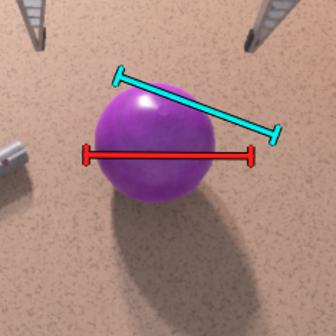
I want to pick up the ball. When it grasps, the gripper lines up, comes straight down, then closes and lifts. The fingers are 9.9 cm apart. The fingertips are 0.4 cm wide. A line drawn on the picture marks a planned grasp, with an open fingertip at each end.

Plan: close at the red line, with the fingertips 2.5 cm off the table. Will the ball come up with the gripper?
Yes.
